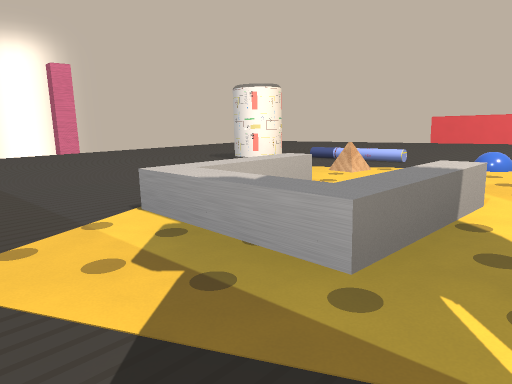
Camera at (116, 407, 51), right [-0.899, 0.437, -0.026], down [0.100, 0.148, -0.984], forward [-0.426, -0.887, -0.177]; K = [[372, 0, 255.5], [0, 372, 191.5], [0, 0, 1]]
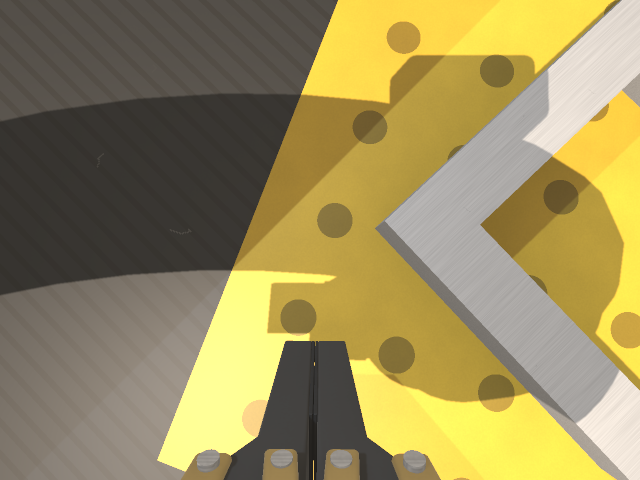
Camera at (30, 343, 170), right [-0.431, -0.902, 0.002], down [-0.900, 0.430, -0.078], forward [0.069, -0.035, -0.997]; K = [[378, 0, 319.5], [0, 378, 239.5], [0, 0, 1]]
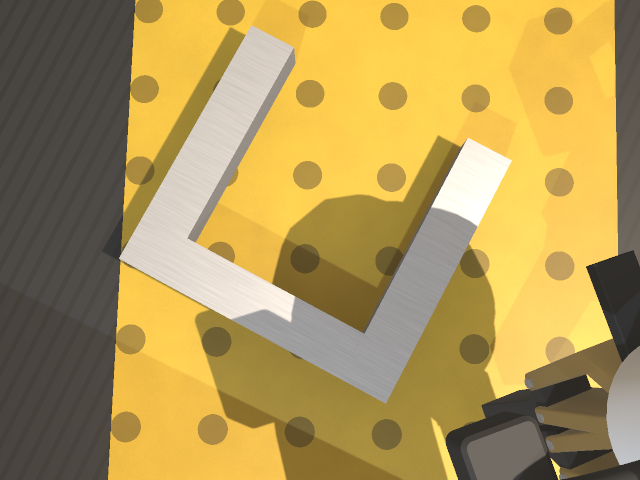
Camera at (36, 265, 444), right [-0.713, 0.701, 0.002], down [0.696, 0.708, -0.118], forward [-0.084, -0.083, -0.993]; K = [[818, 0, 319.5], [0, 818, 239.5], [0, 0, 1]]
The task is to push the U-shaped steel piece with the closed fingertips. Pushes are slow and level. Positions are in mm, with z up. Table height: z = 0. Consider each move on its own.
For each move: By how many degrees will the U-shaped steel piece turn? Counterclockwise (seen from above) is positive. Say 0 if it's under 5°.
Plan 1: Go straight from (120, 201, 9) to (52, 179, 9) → -17
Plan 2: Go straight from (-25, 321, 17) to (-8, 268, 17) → 0
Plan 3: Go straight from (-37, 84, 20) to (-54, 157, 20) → -17
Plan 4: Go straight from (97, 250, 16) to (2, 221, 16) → 0
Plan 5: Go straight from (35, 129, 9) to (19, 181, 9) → 0
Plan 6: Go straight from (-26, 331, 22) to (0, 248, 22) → 0
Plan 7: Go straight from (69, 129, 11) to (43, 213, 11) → 16
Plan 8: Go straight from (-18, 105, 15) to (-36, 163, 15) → -16
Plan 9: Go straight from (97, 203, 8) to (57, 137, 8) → -20
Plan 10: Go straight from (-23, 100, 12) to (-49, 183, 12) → -26
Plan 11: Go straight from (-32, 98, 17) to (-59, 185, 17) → -28
